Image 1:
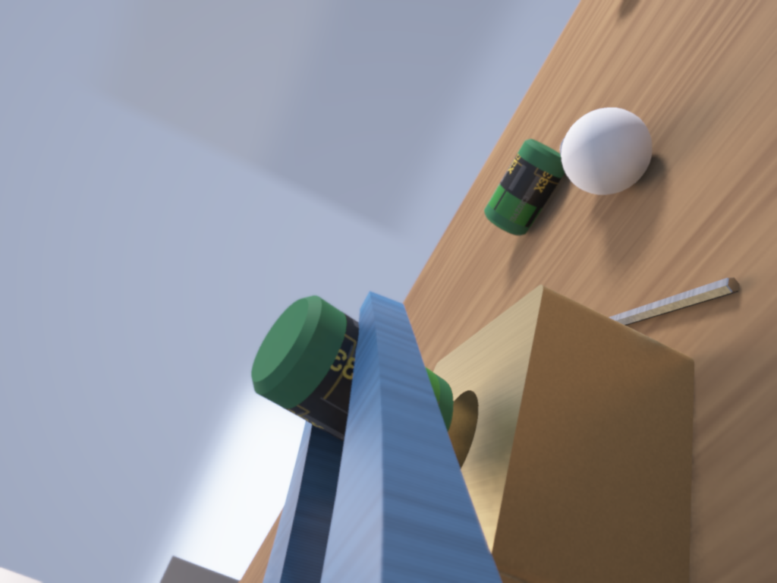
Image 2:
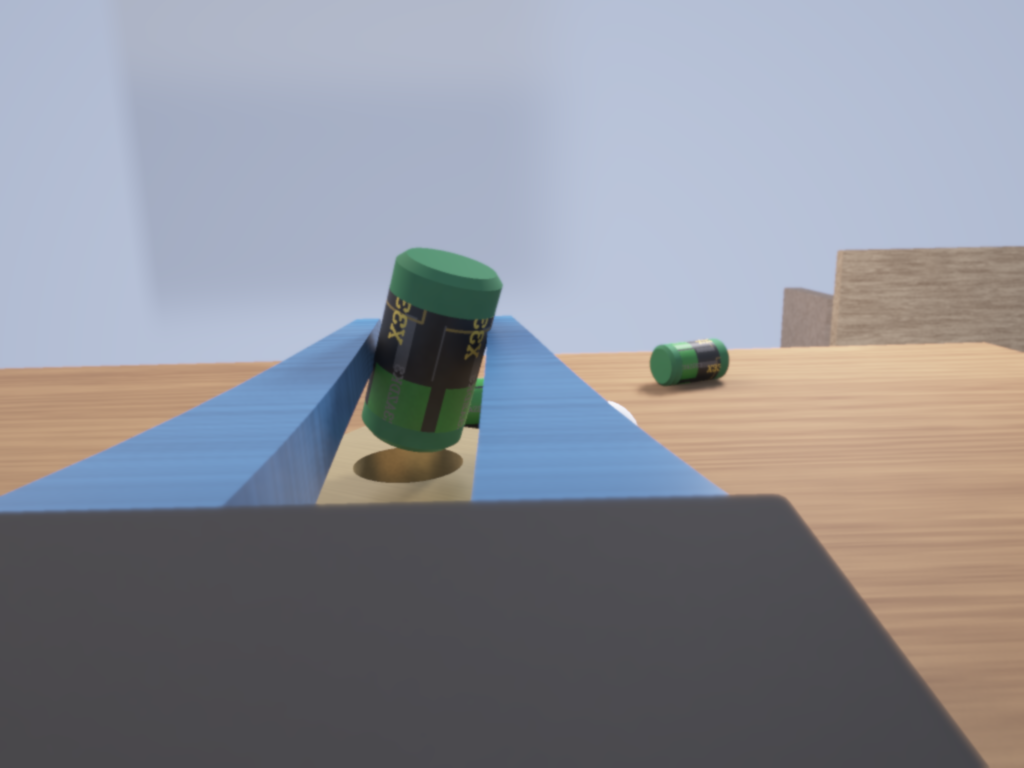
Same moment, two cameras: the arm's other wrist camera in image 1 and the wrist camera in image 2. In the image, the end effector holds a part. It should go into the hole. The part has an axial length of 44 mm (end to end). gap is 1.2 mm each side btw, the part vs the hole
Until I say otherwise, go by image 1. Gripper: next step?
Tilt the part's rear end 6.4° down in the image and 17.3° farther from the camera, pivoting on its leading end. Then guide it straight in.
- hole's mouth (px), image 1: (451, 440)
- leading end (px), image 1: (423, 425)
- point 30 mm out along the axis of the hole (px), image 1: (343, 394)
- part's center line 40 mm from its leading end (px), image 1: (292, 346)
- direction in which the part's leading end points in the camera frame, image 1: [0.75, 0.53, 0.39]
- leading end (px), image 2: (410, 430)
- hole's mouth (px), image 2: (408, 463)
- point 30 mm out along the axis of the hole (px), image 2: (402, 345)
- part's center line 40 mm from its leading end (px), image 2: (448, 277)
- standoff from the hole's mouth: 8.4 mm
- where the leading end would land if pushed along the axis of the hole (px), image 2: (412, 463)
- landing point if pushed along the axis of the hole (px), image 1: (452, 438)
